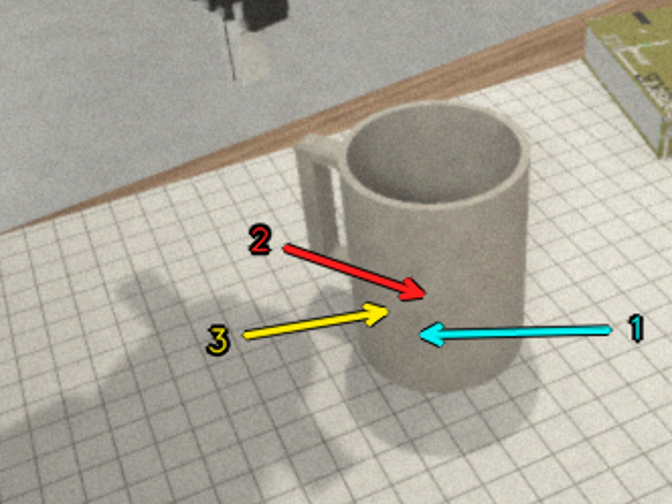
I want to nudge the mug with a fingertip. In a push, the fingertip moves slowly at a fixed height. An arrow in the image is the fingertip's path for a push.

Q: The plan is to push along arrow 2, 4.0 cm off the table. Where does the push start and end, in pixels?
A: From [286, 248] to [420, 294]

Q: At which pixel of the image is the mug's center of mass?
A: [424, 253]

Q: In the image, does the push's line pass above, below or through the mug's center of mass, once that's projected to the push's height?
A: Below it

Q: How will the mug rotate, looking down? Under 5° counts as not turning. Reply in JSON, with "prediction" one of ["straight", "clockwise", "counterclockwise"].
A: {"prediction": "counterclockwise"}
